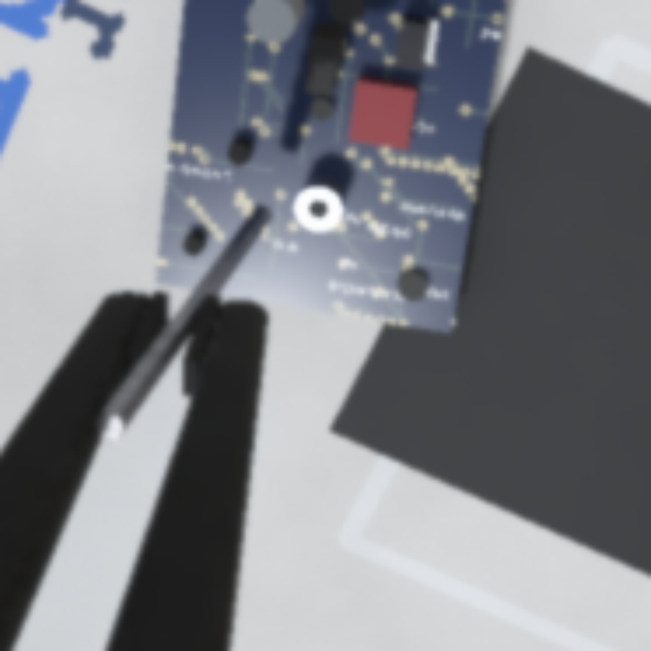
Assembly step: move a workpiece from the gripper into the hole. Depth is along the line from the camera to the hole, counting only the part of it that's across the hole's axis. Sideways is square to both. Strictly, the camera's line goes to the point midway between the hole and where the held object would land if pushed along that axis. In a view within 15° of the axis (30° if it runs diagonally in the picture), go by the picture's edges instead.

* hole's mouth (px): x=318, y=209
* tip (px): x=262, y=214
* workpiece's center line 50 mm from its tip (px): x=146, y=375
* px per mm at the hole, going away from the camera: 5.6
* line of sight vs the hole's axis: 27.1°
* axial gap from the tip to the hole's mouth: 4.9 mm
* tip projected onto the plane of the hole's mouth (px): x=268, y=200
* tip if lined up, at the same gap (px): x=313, y=222
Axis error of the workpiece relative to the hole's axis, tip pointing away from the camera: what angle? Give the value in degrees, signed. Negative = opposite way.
1.2
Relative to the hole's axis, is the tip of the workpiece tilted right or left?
right
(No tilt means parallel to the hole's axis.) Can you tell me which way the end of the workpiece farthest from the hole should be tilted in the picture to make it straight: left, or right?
Right
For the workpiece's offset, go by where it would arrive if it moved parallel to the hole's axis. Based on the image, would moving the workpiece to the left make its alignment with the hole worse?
Yes
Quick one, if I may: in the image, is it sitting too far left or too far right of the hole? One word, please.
left
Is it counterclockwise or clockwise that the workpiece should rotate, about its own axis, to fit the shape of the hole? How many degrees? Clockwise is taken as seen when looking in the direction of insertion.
Unclear from this view: somewhere between 27.0° clockwise and 13.0° counterclockwise. I'd look again from closer, or from another side.
